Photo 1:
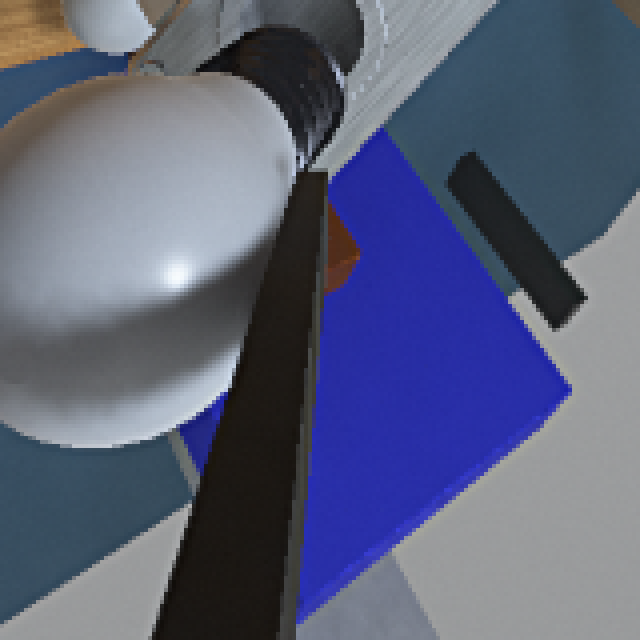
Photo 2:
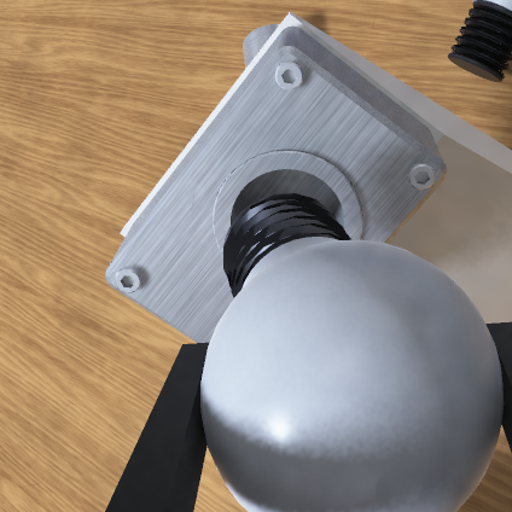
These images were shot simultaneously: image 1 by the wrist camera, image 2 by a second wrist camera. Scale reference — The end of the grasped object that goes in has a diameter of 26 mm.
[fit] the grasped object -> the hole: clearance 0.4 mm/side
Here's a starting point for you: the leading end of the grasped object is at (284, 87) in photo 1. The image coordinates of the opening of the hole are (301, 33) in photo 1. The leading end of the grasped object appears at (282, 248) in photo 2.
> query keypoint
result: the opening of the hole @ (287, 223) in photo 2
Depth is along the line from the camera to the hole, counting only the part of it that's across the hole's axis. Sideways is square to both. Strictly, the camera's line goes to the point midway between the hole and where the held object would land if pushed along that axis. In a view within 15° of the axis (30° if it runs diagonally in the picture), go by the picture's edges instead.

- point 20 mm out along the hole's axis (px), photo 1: (285, 69)
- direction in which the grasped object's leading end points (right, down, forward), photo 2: [-0.26, -0.28, 0.92]
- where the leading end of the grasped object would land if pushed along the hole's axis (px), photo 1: (301, 47)

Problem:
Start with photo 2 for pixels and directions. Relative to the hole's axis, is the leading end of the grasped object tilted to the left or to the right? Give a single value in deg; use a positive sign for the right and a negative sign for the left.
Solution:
-13

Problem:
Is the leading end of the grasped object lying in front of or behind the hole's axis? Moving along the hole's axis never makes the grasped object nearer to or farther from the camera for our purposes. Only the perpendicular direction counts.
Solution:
in front

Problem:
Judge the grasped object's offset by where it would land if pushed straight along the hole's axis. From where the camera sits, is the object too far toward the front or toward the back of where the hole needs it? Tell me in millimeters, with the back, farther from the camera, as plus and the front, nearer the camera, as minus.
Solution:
-3 mm
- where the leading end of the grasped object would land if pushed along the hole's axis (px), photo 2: (287, 210)
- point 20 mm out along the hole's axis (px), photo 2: (283, 259)
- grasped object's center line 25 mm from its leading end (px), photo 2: (308, 301)
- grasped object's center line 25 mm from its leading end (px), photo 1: (223, 147)

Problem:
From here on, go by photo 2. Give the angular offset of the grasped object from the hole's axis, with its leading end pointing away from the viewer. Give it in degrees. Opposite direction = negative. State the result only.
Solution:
3
